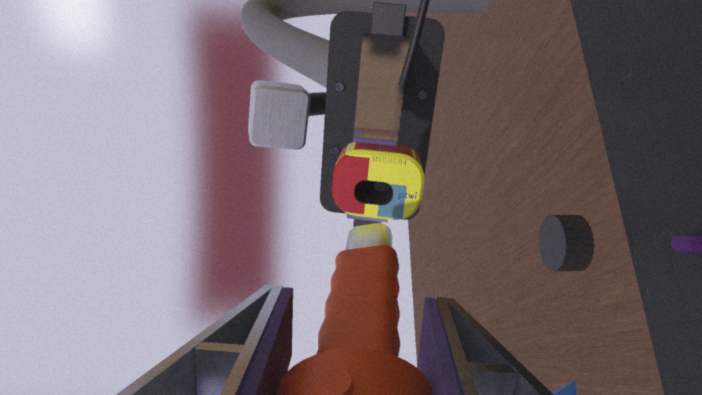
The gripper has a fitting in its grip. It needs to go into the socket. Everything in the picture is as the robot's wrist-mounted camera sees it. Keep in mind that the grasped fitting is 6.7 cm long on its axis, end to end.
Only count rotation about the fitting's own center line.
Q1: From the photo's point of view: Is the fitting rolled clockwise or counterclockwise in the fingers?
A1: counterclockwise
